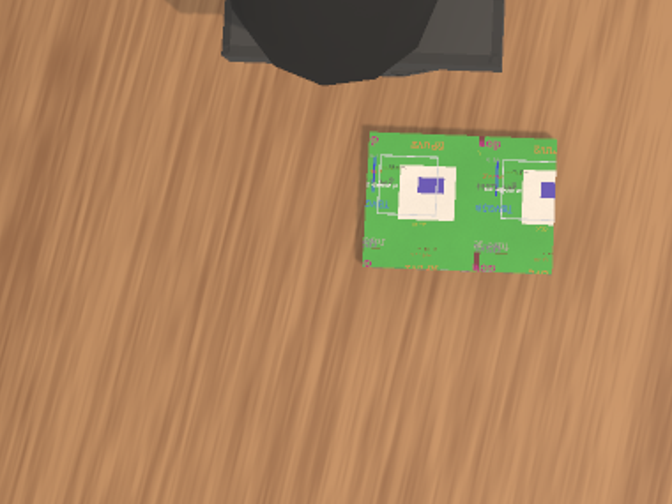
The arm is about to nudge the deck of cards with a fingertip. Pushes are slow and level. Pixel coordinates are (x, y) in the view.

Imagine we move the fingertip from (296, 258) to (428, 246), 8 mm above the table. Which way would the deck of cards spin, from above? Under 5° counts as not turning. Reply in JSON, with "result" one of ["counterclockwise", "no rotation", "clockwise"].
{"result": "counterclockwise"}
